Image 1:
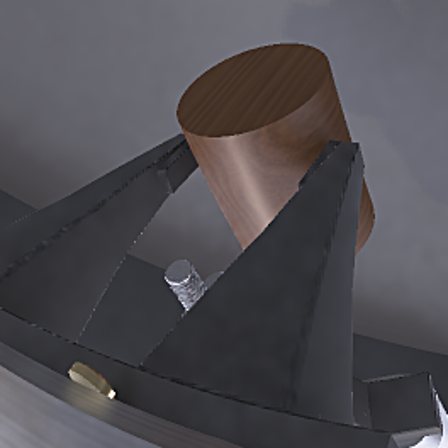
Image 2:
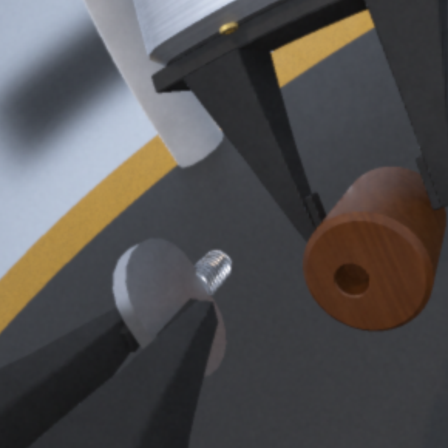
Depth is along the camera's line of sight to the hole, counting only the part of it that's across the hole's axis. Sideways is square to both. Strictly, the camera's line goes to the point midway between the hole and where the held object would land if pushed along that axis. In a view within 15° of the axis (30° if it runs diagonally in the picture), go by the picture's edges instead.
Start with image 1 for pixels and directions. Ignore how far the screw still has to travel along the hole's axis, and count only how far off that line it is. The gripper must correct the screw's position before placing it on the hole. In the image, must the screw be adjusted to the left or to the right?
To the right
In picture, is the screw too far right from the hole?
No
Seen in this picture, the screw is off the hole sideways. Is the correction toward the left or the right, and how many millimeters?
Toward the right, 30.3 mm
